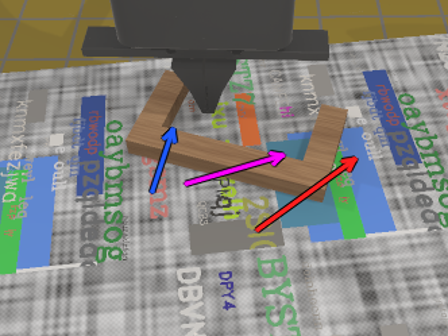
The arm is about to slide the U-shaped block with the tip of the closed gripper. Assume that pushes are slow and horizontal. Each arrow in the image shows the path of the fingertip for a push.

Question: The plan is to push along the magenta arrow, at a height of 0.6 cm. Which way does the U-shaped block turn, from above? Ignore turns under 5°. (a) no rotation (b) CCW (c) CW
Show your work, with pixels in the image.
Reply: The push goes from [186, 183] to [282, 155].
In the image, it goes mostly right.
The center of mass is at [233, 142].
The push's line passes below the center of mass.
Pushing right, below the center of mass, turns it counterclockwise.
Answer: b
